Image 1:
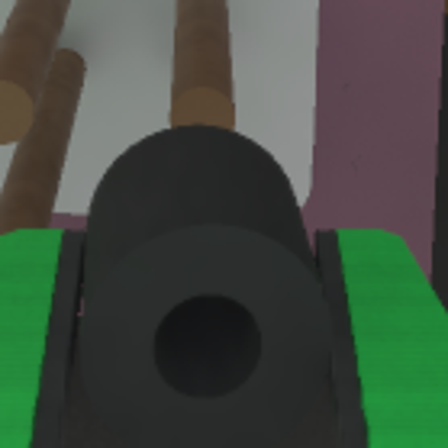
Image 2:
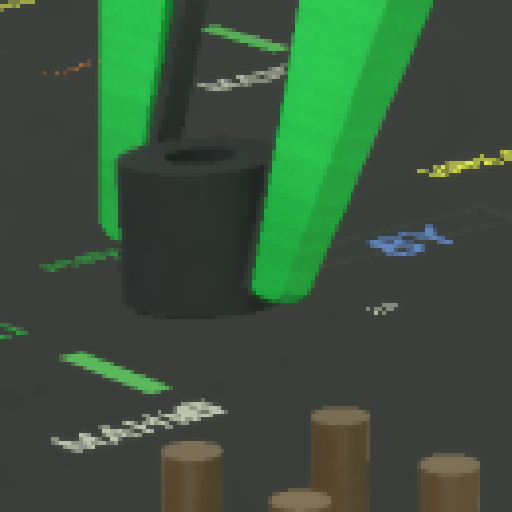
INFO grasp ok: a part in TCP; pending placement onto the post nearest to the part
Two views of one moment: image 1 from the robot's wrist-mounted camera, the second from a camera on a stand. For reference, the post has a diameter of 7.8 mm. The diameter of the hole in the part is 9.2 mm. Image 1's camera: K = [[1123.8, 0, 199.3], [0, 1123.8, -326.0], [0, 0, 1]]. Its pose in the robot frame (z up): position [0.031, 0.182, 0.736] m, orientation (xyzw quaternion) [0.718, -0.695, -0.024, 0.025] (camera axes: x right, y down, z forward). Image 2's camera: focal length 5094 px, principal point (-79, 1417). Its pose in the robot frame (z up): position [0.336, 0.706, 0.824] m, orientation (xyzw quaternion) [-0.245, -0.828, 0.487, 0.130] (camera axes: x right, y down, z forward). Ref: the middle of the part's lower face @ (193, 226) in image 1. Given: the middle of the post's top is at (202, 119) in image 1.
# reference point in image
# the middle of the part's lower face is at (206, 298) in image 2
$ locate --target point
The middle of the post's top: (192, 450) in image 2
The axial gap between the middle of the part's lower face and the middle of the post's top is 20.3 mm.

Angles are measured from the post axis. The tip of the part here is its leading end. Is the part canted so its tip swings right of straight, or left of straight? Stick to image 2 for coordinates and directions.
Right
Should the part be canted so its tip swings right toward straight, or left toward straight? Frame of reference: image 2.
Left
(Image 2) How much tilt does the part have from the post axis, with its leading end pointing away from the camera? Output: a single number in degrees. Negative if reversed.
-3
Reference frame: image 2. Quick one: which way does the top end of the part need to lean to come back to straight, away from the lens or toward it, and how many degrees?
Toward the lens, 3°
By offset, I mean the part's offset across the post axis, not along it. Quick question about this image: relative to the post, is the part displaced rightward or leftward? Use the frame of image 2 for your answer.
It's displaced rightward.
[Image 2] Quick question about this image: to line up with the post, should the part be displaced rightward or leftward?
It should be displaced leftward.
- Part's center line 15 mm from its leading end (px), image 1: (204, 322)
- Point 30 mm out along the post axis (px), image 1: (203, 270)
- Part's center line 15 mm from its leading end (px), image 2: (201, 181)
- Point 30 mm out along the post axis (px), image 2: (193, 224)
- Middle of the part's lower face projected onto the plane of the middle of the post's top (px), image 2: (205, 450)
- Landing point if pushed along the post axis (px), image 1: (194, 130)
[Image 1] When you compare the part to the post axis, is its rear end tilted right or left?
Right
